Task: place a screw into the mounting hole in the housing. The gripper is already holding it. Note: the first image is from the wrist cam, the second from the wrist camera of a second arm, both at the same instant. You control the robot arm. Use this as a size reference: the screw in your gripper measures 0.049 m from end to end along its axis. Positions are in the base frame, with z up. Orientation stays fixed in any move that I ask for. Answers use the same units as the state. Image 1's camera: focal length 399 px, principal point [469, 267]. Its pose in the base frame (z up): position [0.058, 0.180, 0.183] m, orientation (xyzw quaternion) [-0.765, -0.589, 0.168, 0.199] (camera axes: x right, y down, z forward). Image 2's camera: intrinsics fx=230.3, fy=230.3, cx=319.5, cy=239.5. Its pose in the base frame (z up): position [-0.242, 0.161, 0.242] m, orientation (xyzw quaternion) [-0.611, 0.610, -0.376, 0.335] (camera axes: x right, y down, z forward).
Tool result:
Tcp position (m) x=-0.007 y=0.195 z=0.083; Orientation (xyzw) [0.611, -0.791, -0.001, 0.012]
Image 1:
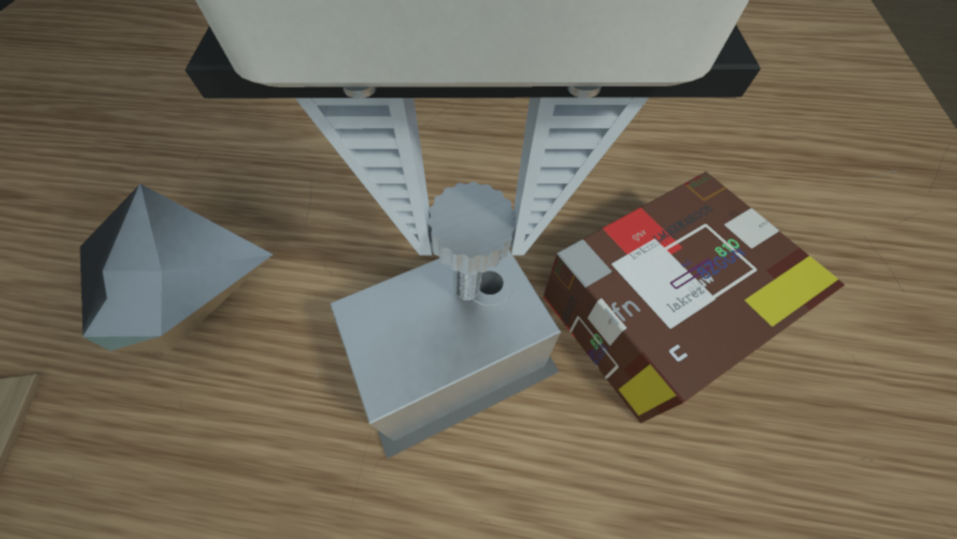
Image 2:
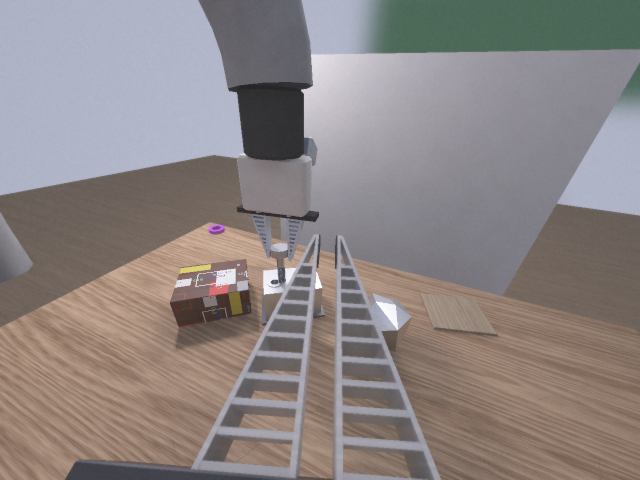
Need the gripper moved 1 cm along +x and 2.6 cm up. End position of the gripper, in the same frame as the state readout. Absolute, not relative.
x=0.003 y=0.195 z=0.109
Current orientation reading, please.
[0.611, -0.791, -0.001, 0.012]
